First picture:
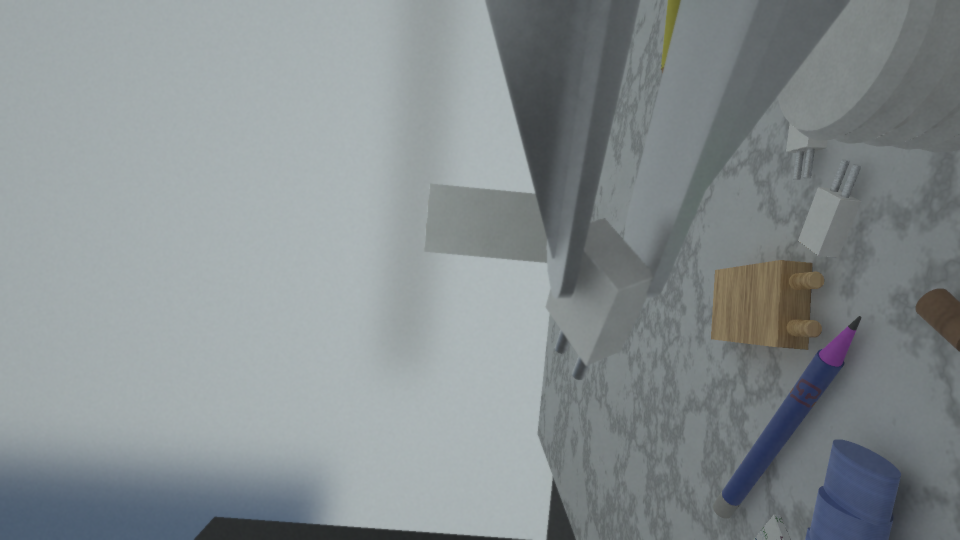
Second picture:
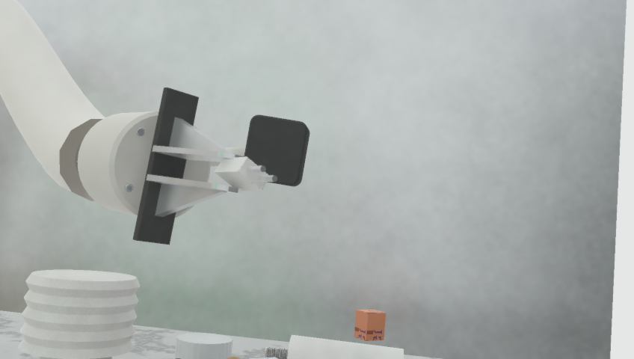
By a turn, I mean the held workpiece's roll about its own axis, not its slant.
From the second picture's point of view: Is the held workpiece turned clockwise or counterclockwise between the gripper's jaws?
clockwise

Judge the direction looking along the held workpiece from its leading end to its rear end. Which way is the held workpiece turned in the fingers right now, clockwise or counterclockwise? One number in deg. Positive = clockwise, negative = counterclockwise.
25

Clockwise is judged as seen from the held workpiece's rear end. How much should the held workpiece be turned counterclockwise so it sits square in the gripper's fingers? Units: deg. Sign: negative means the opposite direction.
-25

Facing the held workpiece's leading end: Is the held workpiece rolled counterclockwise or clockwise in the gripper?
clockwise
